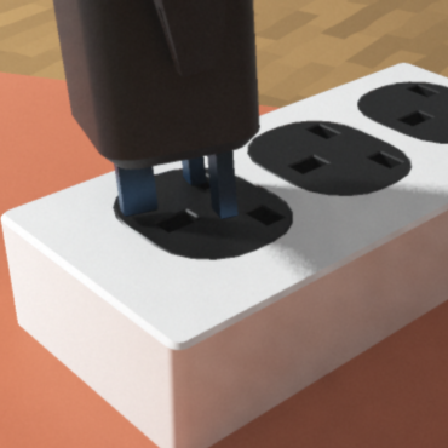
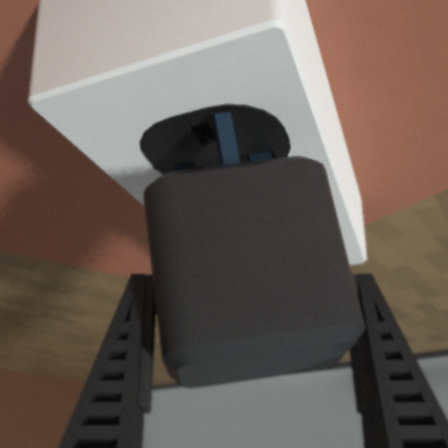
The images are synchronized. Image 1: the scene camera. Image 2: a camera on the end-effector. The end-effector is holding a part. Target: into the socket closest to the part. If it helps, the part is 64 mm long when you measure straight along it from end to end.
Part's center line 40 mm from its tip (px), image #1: (150, 27)

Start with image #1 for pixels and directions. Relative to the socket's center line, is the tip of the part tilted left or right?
Right

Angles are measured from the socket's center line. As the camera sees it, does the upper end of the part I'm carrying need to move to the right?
Yes

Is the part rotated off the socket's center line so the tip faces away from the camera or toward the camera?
Toward
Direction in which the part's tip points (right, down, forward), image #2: [-0.14, -0.94, 0.32]
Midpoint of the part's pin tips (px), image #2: (221, 139)
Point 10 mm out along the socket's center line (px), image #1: (202, 171)
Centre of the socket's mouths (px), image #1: (202, 209)
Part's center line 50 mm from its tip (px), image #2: (252, 312)
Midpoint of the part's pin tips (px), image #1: (170, 204)

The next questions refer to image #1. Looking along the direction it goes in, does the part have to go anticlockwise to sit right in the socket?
Yes
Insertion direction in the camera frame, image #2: [-0.01, -0.96, 0.28]

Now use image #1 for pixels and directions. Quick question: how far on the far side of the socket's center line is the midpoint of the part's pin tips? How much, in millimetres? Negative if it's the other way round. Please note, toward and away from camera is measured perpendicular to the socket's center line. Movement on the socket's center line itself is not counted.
0
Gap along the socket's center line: 2 mm
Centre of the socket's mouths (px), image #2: (215, 149)
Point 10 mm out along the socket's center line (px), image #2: (215, 180)
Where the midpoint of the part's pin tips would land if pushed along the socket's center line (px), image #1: (170, 211)
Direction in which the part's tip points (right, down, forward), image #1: [0.08, 0.85, 0.52]
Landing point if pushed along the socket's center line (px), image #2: (221, 134)

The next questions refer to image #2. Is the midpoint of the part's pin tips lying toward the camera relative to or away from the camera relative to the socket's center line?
Toward

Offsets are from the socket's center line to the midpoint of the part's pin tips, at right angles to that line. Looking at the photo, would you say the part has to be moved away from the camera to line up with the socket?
Yes

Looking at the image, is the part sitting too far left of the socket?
No

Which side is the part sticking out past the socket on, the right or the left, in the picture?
right
